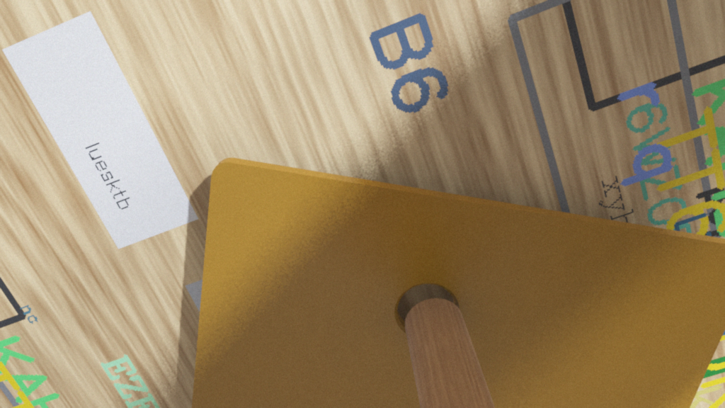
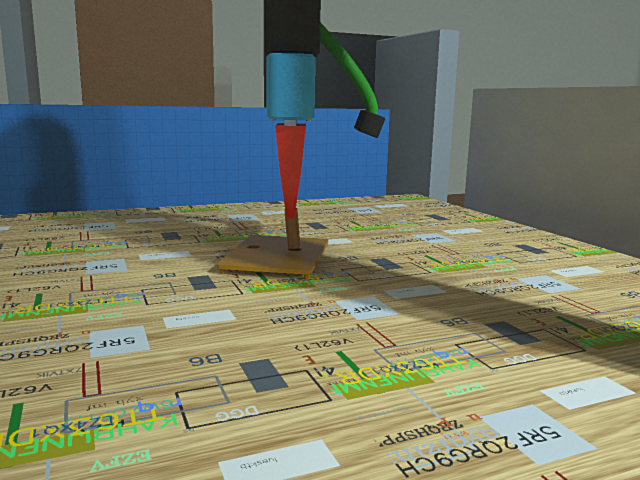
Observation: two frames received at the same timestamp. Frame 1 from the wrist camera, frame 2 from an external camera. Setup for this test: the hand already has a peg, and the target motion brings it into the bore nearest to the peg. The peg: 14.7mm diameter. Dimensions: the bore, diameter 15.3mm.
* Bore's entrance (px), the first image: (426, 311)
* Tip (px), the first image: (433, 322)
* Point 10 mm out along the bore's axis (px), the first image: (431, 333)
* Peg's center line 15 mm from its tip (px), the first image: (444, 362)
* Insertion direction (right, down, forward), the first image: [0.00, -0.34, 0.94]
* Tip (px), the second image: (293, 246)
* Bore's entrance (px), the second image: (294, 249)
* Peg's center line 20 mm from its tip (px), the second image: (292, 229)
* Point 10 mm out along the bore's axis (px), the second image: (295, 240)
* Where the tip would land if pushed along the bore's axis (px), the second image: (293, 249)
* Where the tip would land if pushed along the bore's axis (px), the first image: (432, 315)
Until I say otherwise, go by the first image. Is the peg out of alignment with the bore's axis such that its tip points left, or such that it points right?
Left
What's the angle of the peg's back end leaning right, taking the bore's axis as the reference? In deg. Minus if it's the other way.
2
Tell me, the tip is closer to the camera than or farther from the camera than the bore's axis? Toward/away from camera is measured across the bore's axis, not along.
Farther
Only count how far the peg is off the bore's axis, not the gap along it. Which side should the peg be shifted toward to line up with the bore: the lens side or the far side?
the lens side
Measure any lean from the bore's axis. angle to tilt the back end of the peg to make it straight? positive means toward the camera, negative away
+5°
